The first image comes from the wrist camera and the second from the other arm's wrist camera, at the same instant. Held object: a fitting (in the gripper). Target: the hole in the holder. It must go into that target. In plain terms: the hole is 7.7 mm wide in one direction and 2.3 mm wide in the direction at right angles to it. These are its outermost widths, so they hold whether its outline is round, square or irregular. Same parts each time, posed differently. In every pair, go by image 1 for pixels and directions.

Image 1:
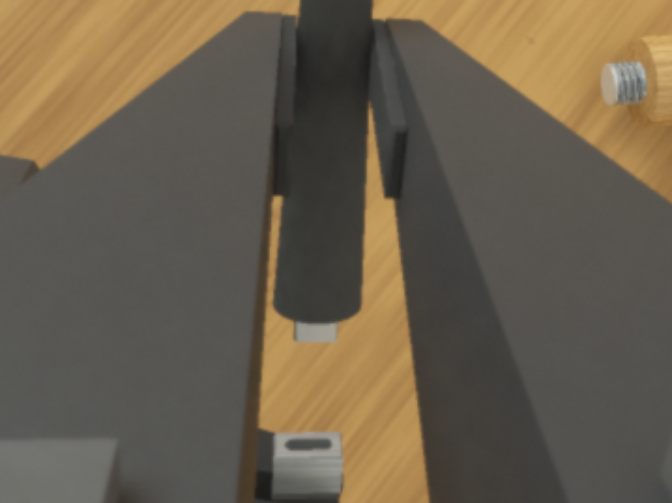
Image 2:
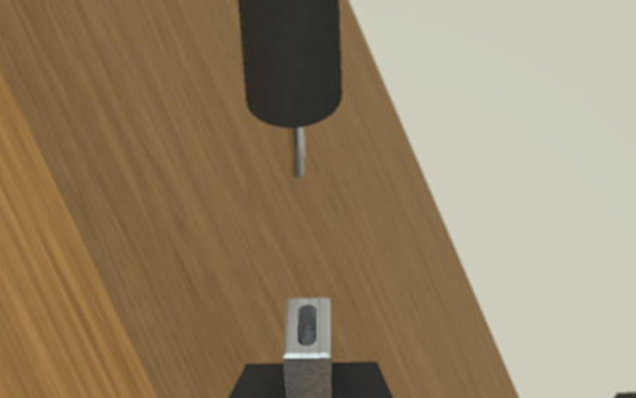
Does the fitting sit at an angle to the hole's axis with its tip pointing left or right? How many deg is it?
0°
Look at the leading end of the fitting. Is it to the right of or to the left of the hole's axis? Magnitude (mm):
0.0 mm
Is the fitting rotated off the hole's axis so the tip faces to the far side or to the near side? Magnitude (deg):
0°
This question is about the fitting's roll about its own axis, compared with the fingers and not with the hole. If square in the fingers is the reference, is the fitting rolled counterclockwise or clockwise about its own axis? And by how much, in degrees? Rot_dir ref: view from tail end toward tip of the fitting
0°
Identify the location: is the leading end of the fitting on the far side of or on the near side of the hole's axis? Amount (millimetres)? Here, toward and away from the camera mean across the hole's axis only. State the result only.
0.0 mm

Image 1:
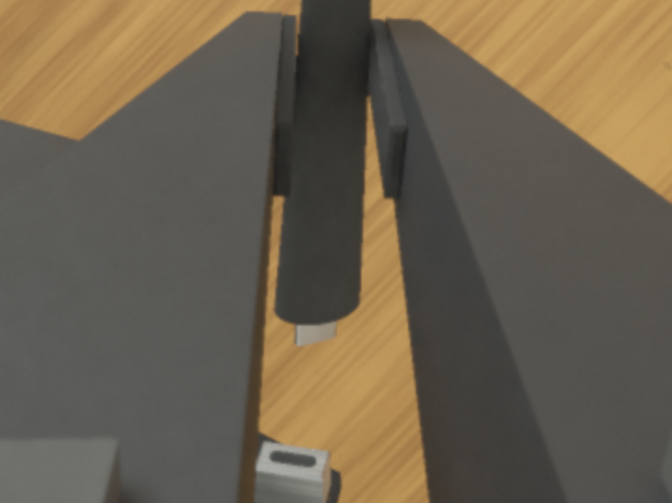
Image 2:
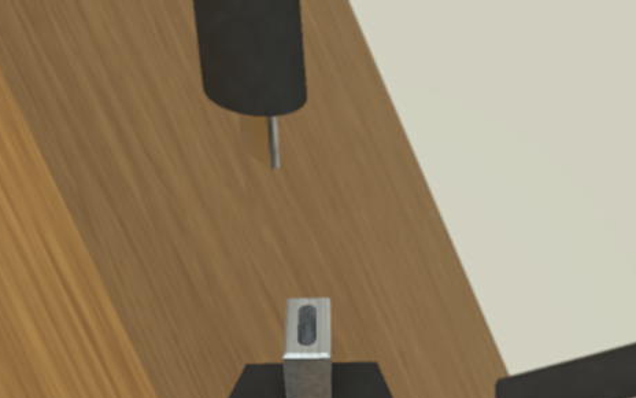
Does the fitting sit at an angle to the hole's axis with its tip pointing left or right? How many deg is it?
2° left
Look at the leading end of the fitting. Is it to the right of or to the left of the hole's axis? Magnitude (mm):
3.4 mm right
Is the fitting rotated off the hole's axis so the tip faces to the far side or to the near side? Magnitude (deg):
0°
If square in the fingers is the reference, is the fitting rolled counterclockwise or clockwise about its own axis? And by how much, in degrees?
19° counterclockwise
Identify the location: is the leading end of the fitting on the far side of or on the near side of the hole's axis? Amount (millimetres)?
3.3 mm to the far side
